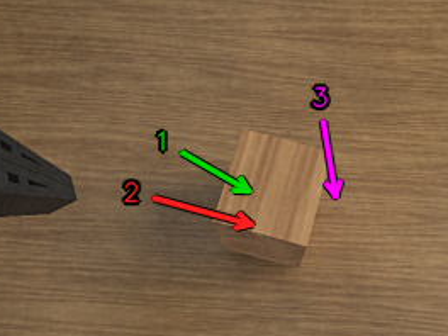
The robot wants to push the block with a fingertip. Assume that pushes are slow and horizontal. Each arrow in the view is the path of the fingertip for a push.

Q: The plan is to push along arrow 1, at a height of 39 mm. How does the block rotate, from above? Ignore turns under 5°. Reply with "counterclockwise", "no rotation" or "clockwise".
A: no rotation

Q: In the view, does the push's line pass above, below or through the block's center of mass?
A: Through it

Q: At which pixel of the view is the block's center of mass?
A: (273, 204)

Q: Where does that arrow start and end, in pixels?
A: From (182, 152) to (249, 191)
